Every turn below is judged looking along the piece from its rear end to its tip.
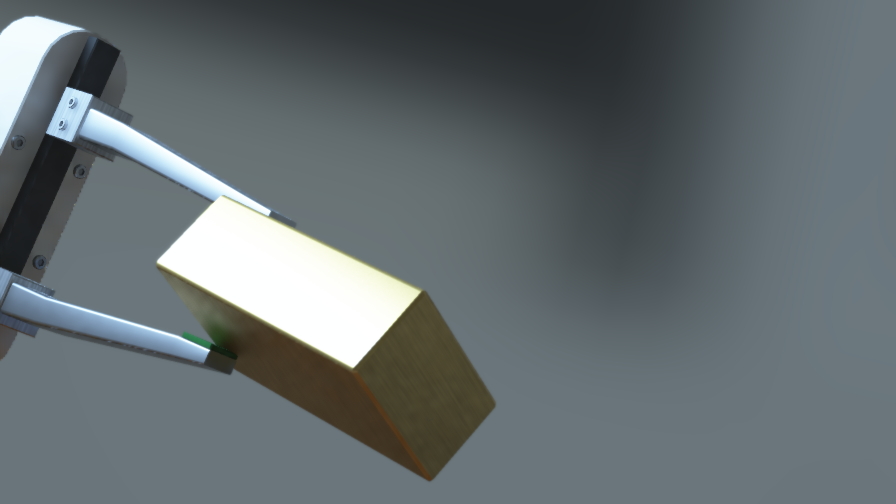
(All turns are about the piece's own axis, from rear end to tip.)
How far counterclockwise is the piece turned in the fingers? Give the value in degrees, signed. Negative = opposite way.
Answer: +22.5
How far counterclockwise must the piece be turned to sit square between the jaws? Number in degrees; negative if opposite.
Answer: -22.5
